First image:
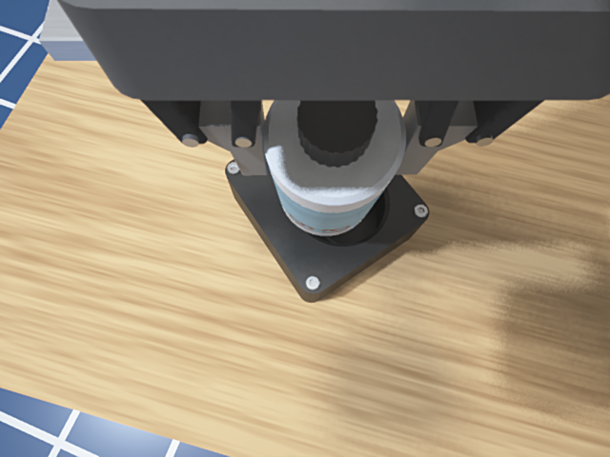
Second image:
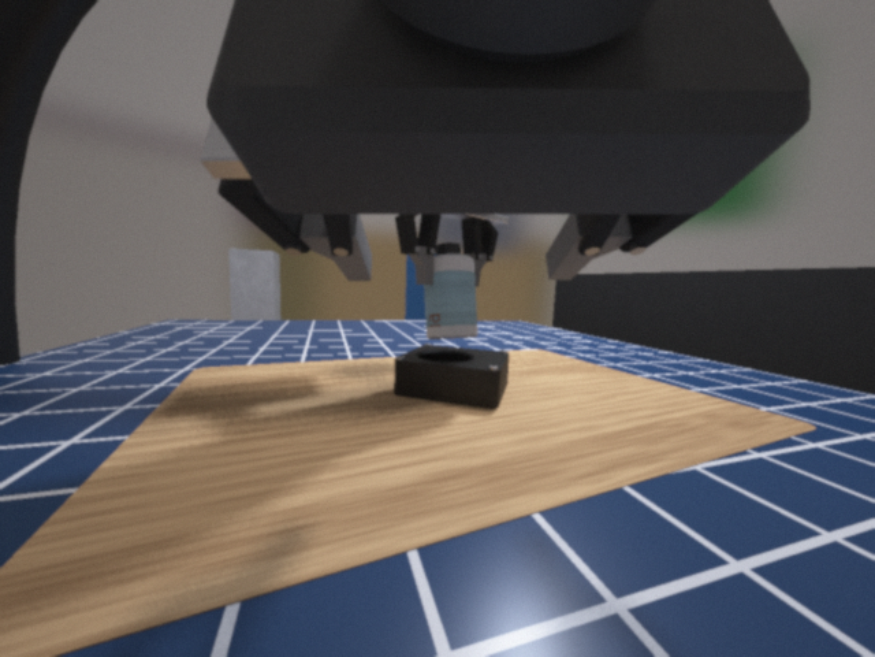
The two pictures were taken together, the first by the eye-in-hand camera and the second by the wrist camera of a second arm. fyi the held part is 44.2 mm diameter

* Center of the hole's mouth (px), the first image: x=341, y=199
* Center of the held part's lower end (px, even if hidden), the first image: x=325, y=190
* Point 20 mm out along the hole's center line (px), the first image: x=345, y=182
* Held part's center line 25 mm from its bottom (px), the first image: x=328, y=175
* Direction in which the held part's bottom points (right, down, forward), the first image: [0.01, 0.16, 0.99]
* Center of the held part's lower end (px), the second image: x=452, y=338
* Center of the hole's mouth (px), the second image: x=444, y=355
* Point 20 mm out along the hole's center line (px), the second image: x=445, y=332
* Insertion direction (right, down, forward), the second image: [-0.04, 0.99, 0.13]
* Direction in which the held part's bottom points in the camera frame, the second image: [0.05, 1.00, -0.04]
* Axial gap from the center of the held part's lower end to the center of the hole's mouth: 13.8 mm
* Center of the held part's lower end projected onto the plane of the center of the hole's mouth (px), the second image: x=451, y=354
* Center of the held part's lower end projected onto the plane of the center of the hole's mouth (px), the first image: x=323, y=202
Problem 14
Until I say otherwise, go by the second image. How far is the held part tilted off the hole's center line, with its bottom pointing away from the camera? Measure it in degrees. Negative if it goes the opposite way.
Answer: -9.1
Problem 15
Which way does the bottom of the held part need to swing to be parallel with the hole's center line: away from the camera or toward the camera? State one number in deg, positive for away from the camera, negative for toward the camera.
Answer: 9.1
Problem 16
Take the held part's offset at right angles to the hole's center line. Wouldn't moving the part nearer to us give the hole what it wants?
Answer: Yes
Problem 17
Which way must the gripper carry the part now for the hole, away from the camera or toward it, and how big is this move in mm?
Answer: Toward the camera, 6.9 mm.
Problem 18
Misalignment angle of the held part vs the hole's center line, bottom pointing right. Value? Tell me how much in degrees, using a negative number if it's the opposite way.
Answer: 5.3
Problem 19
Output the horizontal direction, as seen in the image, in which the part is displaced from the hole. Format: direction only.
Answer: right
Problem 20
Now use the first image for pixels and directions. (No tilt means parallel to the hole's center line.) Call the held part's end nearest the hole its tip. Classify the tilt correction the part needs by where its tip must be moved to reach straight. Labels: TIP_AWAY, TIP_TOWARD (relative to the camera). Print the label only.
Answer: TIP_TOWARD
